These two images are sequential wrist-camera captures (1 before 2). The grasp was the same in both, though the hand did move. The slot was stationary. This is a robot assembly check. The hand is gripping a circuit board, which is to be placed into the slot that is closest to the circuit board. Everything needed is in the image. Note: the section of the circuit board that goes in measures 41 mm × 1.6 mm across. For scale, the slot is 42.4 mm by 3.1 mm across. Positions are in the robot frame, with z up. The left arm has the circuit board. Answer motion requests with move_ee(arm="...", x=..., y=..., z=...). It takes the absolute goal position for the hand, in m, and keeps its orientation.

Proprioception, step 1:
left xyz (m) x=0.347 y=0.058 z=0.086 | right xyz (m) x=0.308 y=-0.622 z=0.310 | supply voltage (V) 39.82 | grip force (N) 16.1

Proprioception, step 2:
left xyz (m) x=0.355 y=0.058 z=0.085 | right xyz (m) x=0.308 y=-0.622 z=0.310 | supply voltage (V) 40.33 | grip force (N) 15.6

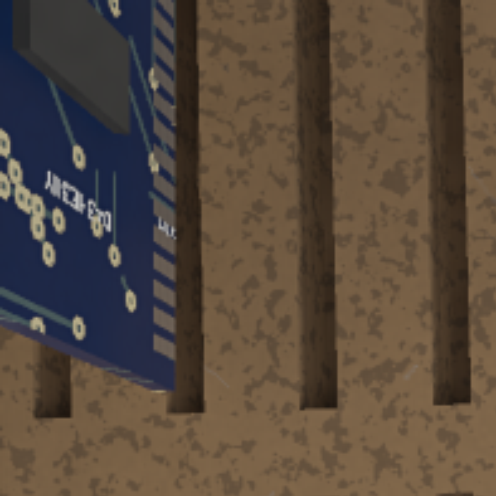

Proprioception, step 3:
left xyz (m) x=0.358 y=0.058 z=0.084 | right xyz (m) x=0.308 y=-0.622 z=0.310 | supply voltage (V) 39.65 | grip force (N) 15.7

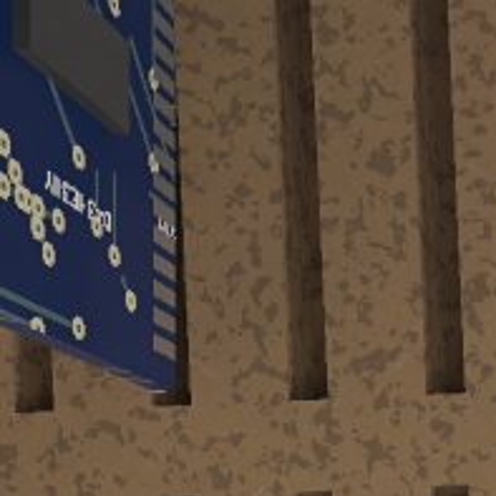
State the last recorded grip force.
15.7 N
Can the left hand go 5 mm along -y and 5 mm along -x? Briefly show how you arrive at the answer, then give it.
Now at x=0.358 y=0.058 z=0.084
Move by x=-0.005 y=-0.005 z=0.000
x: 0.358 - 0.005 = 0.353
y: 0.058 - 0.005 = 0.053
z: 0.084 + 0.000 = 0.084
So: move_ee(arm="left", x=0.353, y=0.053, z=0.084)
